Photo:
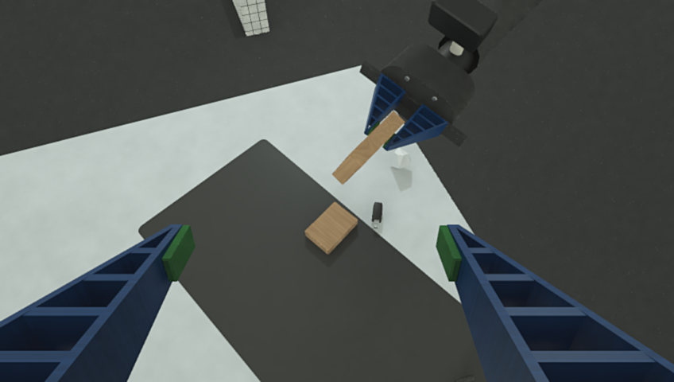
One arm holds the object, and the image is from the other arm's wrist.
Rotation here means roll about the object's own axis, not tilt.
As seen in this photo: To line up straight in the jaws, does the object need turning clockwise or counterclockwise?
counterclockwise
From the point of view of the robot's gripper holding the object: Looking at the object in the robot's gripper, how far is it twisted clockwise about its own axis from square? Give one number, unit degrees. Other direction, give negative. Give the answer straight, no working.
-10
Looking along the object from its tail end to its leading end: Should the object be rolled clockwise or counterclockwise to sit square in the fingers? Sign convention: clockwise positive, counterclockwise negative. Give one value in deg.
10
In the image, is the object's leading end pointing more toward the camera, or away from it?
toward
